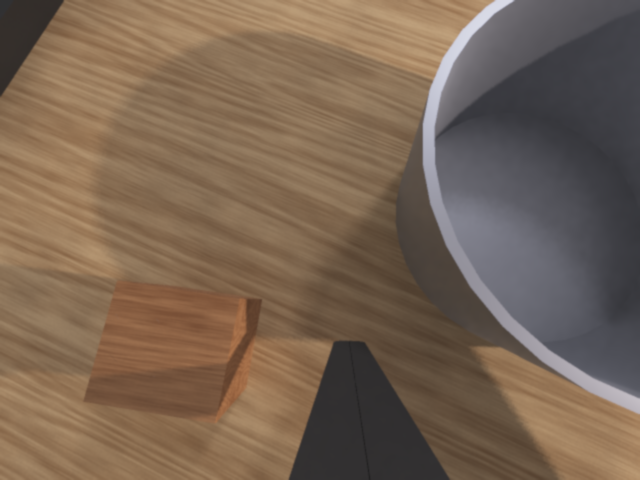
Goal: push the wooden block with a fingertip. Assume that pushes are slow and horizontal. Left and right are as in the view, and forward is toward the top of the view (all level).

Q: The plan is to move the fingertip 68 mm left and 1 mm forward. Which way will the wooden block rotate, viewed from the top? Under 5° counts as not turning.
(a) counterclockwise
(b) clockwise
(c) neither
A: c
